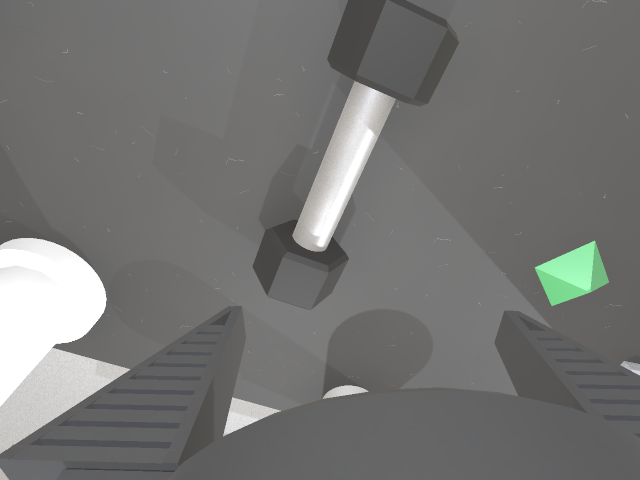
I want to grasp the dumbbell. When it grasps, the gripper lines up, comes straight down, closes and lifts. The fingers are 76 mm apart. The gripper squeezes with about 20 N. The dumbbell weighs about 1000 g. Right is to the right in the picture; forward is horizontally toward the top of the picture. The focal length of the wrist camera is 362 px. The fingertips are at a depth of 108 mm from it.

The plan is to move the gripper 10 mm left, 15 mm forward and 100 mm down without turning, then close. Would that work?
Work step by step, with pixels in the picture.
Open fingertips: [261, 170] and [407, 172]
Their height above the table: 50 mm
Way in: clear.
Between the pads: nothing. They close 12 mm short of it.
Answer: No.

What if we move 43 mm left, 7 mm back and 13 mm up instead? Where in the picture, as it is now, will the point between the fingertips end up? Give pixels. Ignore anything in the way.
[217, 373]

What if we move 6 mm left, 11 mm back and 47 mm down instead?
[344, 269]
